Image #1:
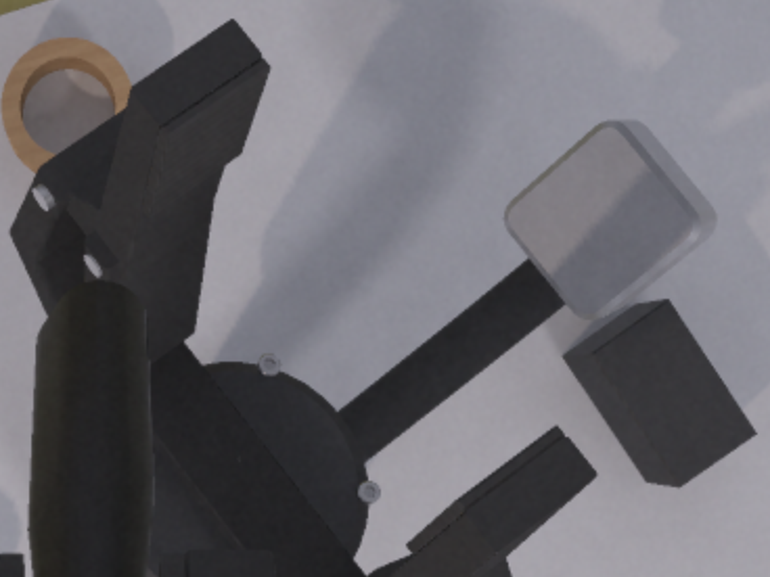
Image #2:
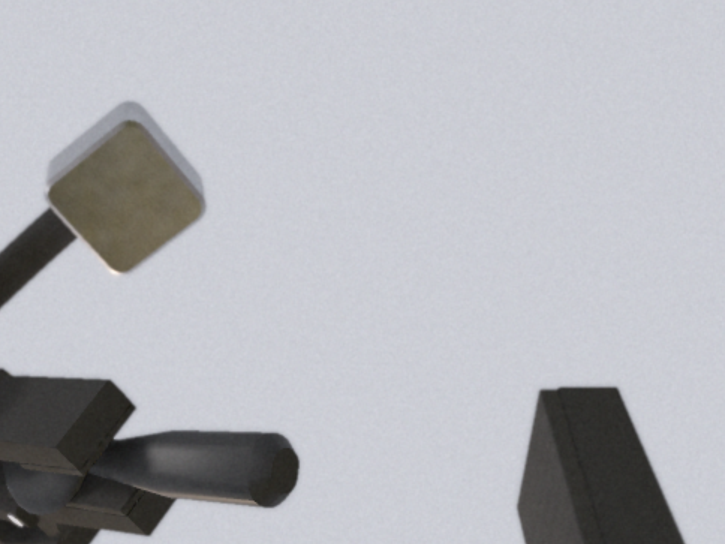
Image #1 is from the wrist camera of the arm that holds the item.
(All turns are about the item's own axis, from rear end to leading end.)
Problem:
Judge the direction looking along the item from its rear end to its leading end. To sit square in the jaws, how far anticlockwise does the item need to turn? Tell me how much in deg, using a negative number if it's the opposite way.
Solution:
31.5
